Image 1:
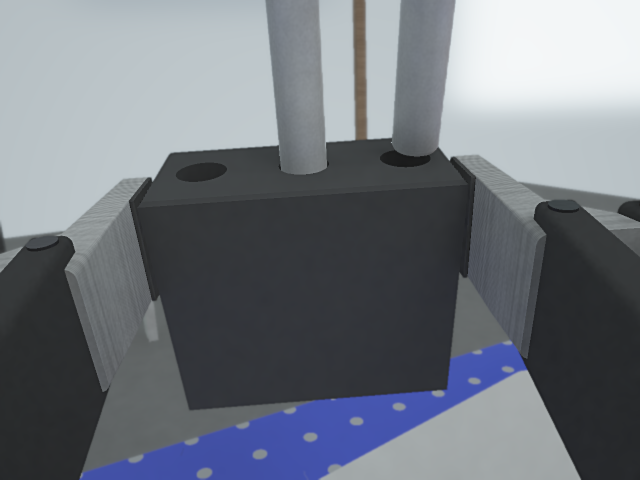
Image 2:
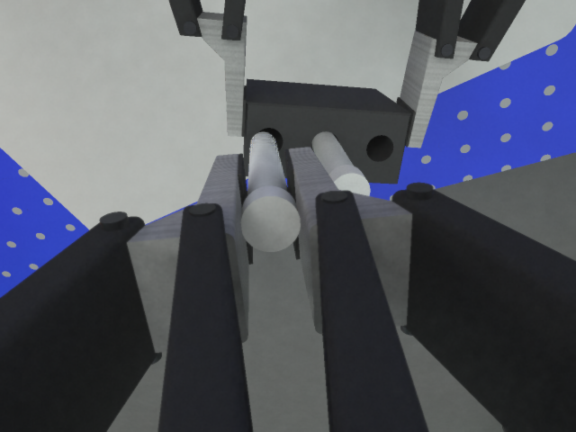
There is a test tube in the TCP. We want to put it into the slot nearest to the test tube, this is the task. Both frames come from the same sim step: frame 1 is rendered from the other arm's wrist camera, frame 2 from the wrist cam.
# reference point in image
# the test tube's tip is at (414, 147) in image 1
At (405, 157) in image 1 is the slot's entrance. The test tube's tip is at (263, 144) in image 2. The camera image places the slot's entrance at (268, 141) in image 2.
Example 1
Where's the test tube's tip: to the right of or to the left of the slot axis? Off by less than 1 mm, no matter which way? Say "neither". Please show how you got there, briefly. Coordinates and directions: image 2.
Tip at (263, 144), slot at (268, 141)
Gap along the axis ≈ 2.2 mm
Pushed straight in, it lands at (263, 143)
Its miss has a component of 5.9 px to the left
Scale that way ≈ 2.41 px/mm
Offset = 5.9 / 2.41 = 2.4 mm
So: Left

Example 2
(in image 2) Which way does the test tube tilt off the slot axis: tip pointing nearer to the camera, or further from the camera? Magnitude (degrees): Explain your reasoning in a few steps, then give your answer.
If it were straight, the test tube would be seen about 16° from end-on
It's seen about 11° from end-on
Its tail end leans 16 - 11 = 5° nearer to the camera, so its tip points further from the camera
So: Further, 5°
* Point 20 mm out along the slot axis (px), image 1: (408, 69)
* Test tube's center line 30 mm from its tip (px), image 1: (427, 7)
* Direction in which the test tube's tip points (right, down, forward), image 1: [0.03, 0.81, 0.58]
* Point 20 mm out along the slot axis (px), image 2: (271, 156)
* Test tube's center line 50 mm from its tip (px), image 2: (266, 174)
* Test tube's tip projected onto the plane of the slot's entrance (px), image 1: (414, 156)

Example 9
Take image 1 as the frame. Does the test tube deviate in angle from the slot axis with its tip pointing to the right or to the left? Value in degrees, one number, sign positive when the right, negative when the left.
-2

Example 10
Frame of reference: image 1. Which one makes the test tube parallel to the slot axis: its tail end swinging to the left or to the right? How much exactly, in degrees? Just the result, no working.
Left, 2°
